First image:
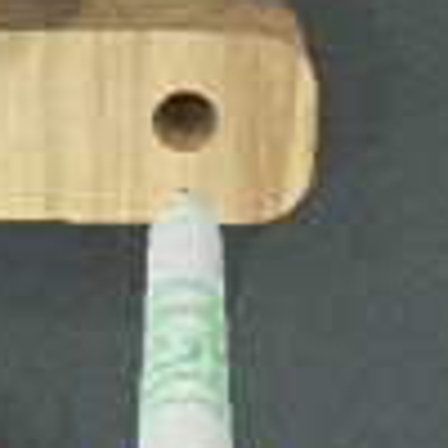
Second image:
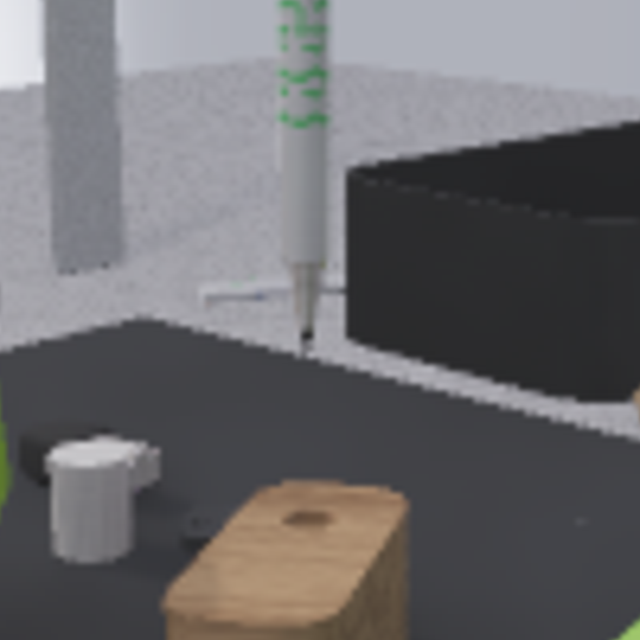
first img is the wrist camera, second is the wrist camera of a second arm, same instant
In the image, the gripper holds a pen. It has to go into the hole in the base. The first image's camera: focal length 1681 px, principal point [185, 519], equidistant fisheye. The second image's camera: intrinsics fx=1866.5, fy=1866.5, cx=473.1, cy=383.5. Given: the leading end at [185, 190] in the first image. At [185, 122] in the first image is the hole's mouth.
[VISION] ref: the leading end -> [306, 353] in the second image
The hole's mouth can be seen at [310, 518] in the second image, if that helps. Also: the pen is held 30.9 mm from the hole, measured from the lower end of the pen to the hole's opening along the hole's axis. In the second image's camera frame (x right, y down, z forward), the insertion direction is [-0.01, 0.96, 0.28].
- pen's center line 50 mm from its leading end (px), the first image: [185, 353]
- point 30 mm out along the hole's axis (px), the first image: [184, 190]
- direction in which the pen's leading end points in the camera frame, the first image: [0.00, -0.51, 0.86]
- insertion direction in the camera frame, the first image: [0.00, -0.51, 0.86]
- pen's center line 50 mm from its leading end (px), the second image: [303, 65]
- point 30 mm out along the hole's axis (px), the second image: [308, 358]
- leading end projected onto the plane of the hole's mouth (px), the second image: [308, 518]
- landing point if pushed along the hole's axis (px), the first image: [185, 120]

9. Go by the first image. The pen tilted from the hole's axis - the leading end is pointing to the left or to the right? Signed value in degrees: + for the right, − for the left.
0

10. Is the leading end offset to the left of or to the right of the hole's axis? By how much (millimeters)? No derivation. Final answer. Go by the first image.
0.0 mm
